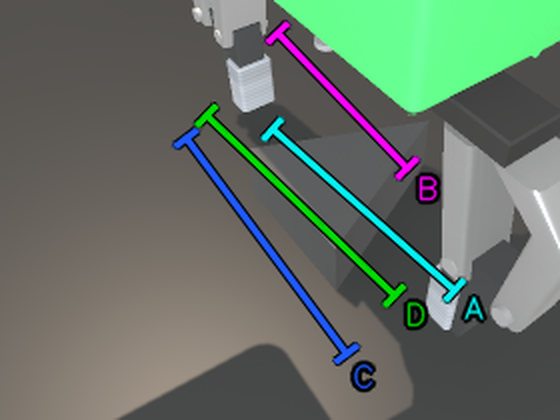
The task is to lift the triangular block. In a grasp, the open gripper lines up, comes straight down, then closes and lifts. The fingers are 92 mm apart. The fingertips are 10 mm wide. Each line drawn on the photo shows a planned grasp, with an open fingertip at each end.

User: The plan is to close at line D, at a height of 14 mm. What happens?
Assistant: It's held firmly, and lifts cleanly.
